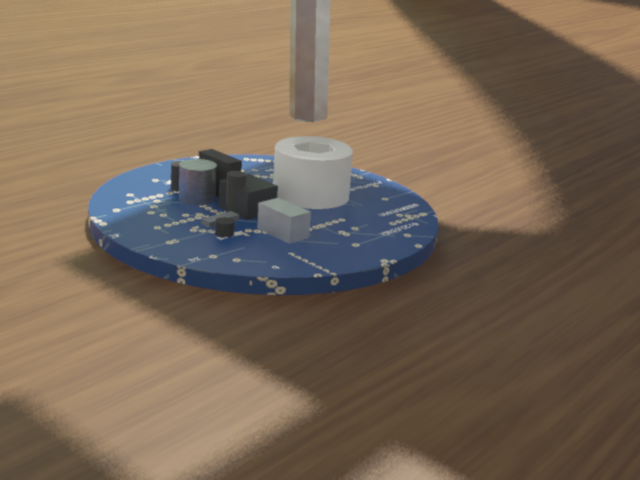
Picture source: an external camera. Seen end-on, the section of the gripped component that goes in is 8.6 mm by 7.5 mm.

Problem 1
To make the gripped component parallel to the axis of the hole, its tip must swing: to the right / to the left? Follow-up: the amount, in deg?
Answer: left, 3 degrees
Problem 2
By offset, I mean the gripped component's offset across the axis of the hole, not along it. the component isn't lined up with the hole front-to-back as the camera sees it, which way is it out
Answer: back, away from the camera
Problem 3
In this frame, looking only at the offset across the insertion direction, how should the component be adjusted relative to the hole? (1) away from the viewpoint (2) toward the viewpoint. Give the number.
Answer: 2
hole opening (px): (314, 146)
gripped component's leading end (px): (308, 118)
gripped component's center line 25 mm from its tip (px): (310, 2)
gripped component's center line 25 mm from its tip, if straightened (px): (315, 2)
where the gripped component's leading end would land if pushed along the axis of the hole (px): (306, 141)
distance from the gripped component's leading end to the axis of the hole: 3.7 mm
